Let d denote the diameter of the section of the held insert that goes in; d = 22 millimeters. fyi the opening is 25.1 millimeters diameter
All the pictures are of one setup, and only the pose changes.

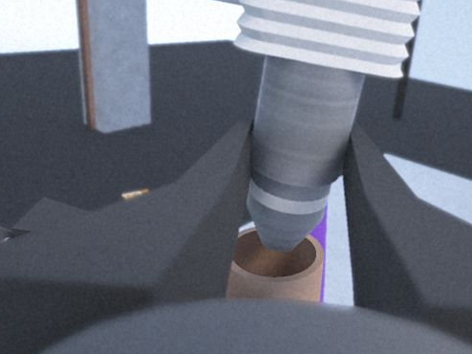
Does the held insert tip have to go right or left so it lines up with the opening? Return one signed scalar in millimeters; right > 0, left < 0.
-1.2
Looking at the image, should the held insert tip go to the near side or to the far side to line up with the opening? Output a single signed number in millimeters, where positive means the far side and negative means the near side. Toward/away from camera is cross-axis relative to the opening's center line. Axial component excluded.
-1.4
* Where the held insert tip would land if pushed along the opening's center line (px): (278, 248)
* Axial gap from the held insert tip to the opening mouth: 2.6 mm

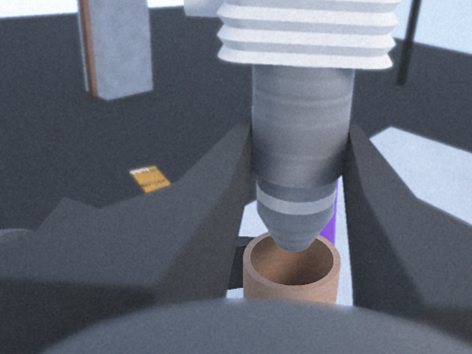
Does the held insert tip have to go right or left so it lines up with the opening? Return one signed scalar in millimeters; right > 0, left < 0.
0.0
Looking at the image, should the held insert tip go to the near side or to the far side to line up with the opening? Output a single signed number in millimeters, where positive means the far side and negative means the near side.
0.0
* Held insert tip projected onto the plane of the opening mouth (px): (292, 256)
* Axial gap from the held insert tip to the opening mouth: 6.0 mm

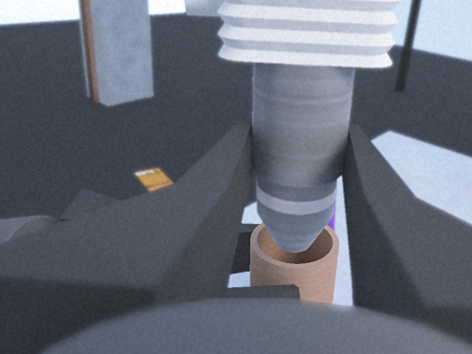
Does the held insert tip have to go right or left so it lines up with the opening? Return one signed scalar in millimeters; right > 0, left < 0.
0.6
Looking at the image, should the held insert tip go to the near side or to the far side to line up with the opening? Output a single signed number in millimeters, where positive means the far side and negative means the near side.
14.0
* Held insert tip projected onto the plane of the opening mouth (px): (291, 266)
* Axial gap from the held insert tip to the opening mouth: 9.4 mm

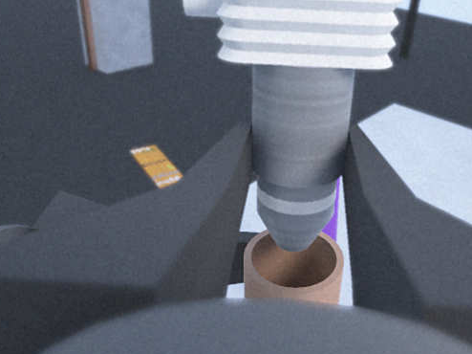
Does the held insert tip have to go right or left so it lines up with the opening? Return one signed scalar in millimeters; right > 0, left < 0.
0.5
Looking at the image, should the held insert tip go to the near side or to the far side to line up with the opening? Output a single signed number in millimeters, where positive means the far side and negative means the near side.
-3.1
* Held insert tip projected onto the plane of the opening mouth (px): (292, 248)
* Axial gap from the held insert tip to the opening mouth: 3.1 mm

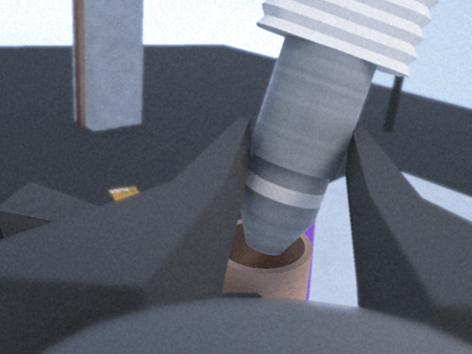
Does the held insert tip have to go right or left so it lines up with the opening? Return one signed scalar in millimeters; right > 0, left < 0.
-0.6
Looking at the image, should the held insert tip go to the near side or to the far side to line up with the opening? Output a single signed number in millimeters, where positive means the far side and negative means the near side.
5.1
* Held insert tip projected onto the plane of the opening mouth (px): (263, 253)
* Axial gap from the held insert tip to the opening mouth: 2.3 mm
